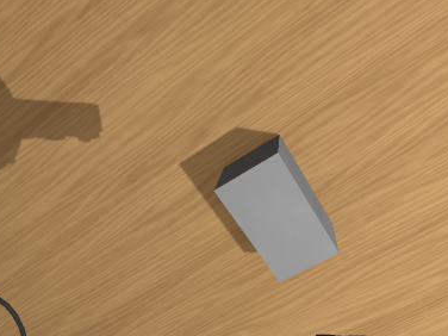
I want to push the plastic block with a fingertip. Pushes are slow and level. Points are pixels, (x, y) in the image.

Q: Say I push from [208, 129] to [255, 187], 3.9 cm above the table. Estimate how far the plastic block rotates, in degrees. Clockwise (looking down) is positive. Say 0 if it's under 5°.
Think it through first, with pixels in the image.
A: In the image, it goes mostly down.
The center of mass is at [279, 209]. Projected to the push's height, it's at [279, 218].
The push's line passes through the center of mass.
Pushing down, through the center of mass, slides it with almost no turn.
Answer: 0
